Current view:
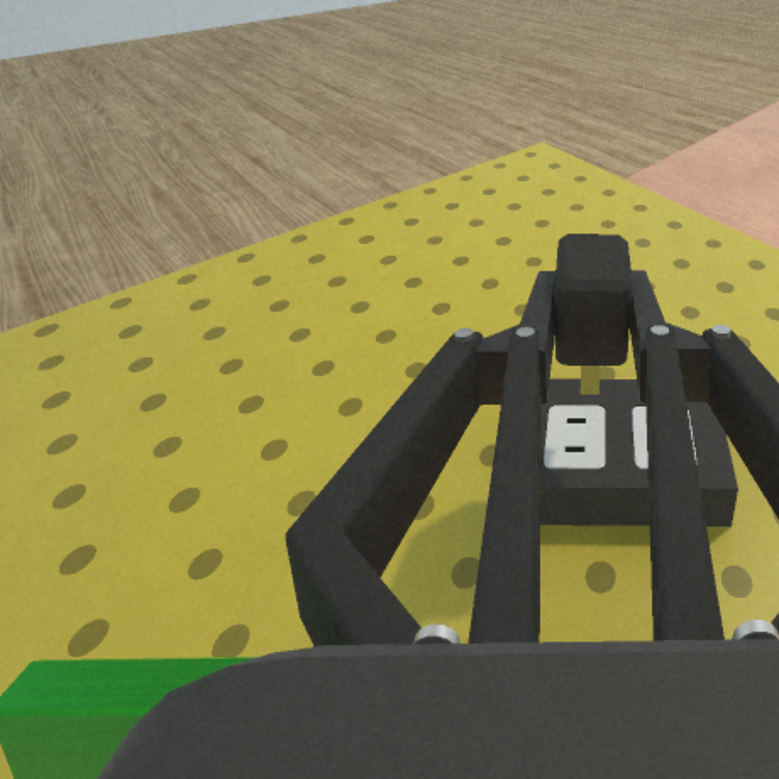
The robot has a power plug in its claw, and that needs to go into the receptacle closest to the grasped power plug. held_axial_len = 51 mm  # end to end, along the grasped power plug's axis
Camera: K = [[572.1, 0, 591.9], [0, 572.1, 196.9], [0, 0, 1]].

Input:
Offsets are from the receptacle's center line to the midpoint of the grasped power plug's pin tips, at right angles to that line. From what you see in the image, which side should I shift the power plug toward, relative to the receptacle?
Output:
The left
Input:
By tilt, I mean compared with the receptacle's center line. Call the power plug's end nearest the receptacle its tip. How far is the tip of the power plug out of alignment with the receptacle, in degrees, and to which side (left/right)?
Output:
2 degrees, left
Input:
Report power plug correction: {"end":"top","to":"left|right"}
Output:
{"end":"top","to":"left"}
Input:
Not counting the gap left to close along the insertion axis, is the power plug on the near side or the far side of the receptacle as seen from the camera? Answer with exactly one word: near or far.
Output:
near
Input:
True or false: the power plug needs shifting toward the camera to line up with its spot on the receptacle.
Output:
False
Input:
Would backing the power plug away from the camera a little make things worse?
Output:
No
